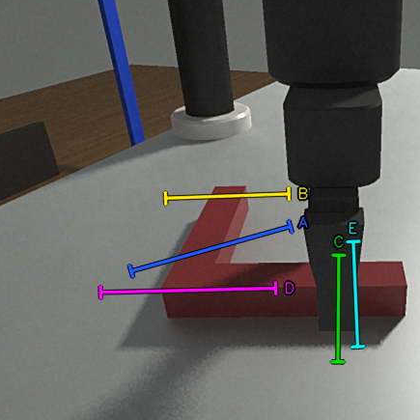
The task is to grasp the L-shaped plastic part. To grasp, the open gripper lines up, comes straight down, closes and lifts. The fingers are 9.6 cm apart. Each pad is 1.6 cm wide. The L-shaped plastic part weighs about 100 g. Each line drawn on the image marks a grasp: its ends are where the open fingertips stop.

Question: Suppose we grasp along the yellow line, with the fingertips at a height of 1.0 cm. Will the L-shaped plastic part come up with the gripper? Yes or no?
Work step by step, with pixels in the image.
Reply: Open fingertips: [165, 198] and [288, 193]
Way in: clear.
The fingers overlap it by 1.0 cm from their tips.
Width at the pads: 2.3 cm
Once gripped, the pads press on it head-on.
Weight: about 100 g
Center of mass: [251, 260], 9.5 cm horizontally from the middle of where it's gripped
The pads can hold that.
Answer: Yes
